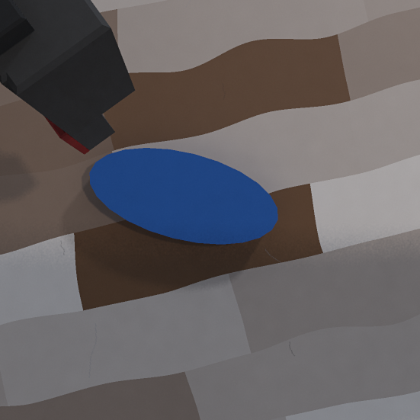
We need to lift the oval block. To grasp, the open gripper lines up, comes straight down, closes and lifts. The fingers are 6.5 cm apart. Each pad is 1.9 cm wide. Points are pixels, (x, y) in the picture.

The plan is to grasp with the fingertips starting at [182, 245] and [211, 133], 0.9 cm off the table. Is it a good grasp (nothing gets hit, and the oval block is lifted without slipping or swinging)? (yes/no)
yes
